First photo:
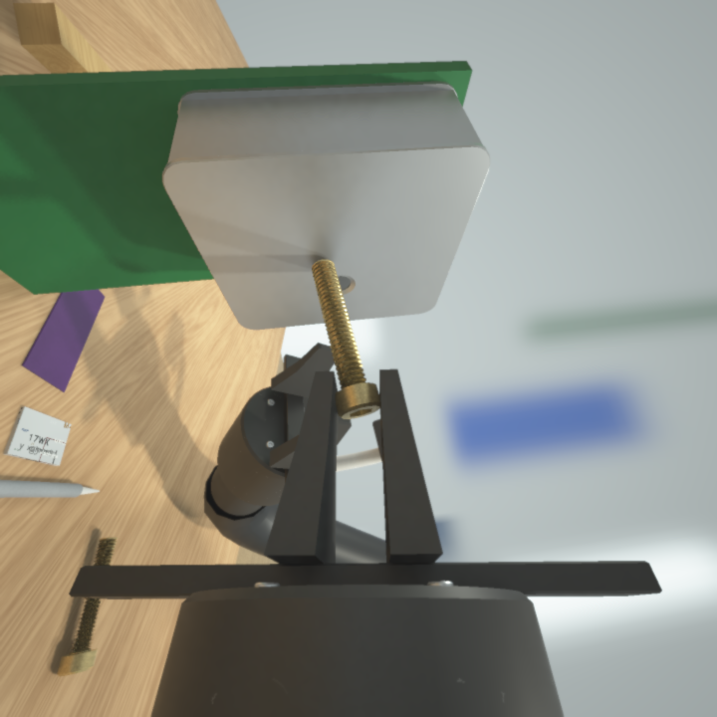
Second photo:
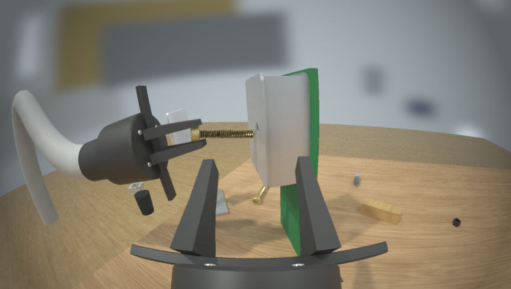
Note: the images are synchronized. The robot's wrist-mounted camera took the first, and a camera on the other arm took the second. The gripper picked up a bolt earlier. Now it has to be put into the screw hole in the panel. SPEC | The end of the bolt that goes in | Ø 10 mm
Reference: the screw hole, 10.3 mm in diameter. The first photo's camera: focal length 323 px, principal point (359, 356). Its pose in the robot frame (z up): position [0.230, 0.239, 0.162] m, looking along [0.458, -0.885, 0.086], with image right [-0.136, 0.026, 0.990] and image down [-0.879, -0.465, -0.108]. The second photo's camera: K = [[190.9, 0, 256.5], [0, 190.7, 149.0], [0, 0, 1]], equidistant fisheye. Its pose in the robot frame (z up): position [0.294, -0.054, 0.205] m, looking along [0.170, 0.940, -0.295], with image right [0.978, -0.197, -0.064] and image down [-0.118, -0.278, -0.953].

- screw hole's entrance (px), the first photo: (340, 285)
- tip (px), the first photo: (322, 266)
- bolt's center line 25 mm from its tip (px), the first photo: (336, 317)
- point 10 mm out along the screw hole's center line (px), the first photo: (342, 302)
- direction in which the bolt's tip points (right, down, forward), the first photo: [-0.25, -0.89, 0.38]
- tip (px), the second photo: (253, 133)
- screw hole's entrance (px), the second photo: (257, 129)
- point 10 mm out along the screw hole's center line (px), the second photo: (246, 130)
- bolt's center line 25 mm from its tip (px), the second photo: (229, 133)
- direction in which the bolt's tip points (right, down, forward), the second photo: [0.96, -0.03, 0.27]
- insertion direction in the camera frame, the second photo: [0.98, -0.12, 0.17]
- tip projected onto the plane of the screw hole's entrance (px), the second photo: (254, 133)
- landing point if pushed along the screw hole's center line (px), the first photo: (322, 263)
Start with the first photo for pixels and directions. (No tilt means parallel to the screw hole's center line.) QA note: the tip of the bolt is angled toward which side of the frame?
Left
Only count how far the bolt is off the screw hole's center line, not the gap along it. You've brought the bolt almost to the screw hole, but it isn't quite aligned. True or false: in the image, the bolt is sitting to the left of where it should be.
True
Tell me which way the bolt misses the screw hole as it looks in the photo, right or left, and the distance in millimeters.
Left, 6 millimeters
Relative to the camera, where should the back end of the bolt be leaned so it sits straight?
Toward the camera
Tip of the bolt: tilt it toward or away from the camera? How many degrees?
Away, 4°
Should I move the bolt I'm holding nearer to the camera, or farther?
I should move it farther.
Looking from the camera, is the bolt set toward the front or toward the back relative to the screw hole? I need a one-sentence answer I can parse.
It is set toward the front.
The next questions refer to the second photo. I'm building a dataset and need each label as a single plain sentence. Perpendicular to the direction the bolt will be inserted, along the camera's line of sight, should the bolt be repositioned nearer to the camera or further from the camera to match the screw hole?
It should be repositioned nearer to the camera.
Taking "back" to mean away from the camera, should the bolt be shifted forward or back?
forward
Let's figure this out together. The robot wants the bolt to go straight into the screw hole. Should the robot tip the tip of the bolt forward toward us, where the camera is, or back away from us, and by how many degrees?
Forward toward us, 5 degrees.
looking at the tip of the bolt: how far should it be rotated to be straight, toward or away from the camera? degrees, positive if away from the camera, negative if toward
-5°
